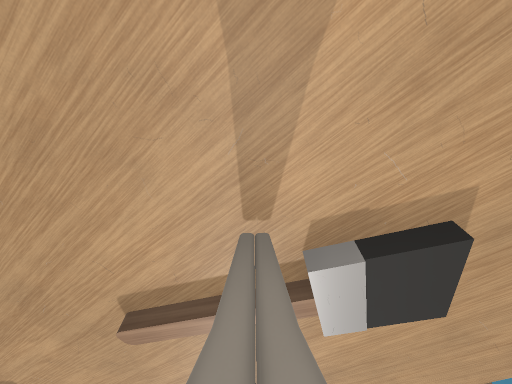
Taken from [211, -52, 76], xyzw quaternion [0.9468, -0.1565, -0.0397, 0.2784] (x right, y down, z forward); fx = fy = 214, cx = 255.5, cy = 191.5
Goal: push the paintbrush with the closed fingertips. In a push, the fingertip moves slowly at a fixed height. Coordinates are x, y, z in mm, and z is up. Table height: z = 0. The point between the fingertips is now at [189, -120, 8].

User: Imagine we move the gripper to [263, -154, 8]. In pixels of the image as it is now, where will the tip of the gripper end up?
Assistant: [426, 255]

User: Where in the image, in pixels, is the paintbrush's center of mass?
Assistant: [315, 297]

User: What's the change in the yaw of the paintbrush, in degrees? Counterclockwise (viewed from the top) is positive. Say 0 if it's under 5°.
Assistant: -9
